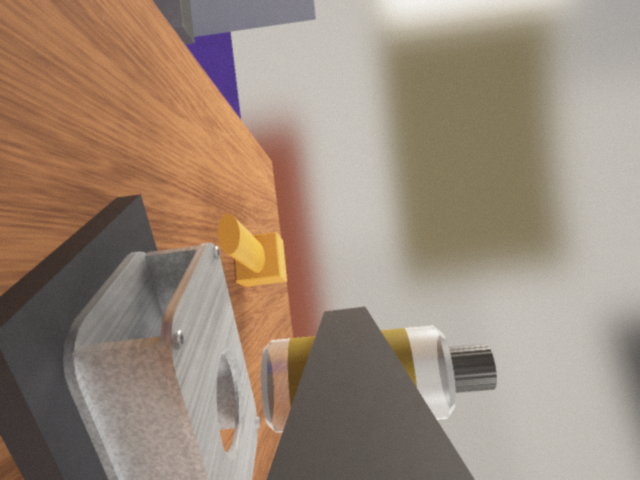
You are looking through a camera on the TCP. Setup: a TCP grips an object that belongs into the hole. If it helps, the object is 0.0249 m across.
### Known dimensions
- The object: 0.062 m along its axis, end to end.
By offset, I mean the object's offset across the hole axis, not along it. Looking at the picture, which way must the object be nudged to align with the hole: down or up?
Down
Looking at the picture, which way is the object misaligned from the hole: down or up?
Up
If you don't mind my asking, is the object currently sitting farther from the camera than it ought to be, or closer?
closer
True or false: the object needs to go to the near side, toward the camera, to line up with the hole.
False
